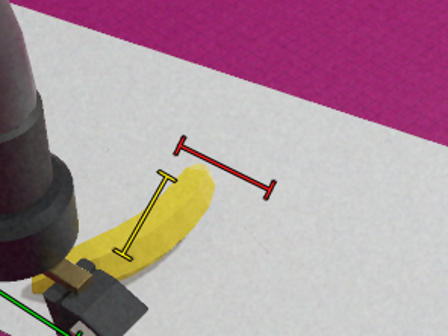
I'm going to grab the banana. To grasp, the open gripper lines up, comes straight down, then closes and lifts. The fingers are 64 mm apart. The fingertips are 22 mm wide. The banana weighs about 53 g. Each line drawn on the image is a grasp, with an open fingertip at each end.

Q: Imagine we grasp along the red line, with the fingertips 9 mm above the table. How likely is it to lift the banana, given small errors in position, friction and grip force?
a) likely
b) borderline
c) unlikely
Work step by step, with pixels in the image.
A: Open fingertips: [179, 145] and [269, 190]
Way in: clear.
The fingers overlap it by 5 mm from their tips.
They meet a corner or a slope.
That's too steep for friction to hold.
Answer: c
